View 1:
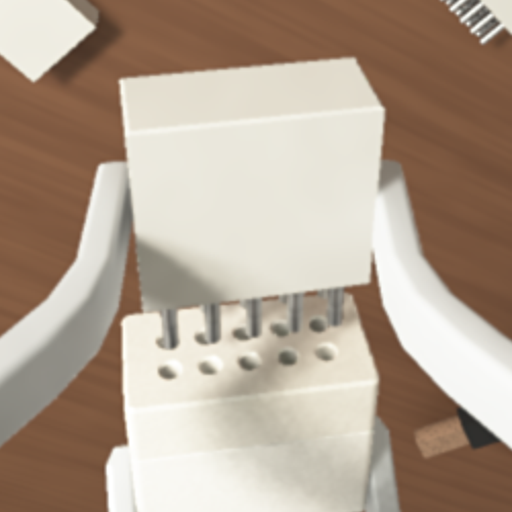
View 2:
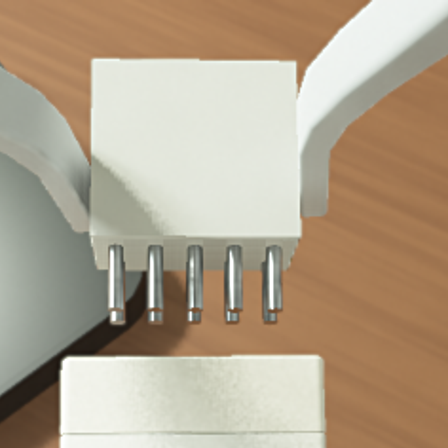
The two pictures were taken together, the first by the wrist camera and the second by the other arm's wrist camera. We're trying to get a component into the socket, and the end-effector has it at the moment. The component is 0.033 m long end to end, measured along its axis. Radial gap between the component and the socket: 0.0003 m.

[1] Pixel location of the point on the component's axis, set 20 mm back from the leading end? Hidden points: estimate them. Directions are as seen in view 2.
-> (193, 172)
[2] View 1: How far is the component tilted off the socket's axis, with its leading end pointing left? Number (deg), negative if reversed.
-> 0
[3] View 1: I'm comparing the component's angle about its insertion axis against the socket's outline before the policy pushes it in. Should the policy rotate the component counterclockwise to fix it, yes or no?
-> No.
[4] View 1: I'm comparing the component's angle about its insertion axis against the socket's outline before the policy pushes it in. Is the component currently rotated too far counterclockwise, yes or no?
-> Yes.
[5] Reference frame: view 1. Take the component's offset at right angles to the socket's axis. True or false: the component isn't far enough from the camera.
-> True
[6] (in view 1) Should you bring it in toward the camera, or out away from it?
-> Out away from it
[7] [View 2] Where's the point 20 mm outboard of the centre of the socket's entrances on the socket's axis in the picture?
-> (191, 228)
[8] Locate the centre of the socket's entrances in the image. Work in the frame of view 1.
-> (246, 346)
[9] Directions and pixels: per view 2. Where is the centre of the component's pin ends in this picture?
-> (194, 316)
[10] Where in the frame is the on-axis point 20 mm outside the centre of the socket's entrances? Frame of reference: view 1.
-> (244, 227)
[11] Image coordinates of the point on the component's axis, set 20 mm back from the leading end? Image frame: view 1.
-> (249, 189)
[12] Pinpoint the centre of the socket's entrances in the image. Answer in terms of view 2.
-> (192, 373)
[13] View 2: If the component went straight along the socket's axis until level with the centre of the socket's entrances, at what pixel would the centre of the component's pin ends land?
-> (195, 369)
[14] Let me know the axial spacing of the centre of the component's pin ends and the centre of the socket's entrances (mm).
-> 7.1
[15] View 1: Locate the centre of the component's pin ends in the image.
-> (250, 317)
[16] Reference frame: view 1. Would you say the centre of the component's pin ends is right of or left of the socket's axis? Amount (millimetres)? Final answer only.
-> 0.6 mm right
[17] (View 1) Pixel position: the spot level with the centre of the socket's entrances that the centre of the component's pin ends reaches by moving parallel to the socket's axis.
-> (250, 357)
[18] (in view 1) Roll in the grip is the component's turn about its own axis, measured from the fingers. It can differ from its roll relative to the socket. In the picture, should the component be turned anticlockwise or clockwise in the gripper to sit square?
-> clockwise
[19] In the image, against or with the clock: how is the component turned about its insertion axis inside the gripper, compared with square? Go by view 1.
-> against the clock
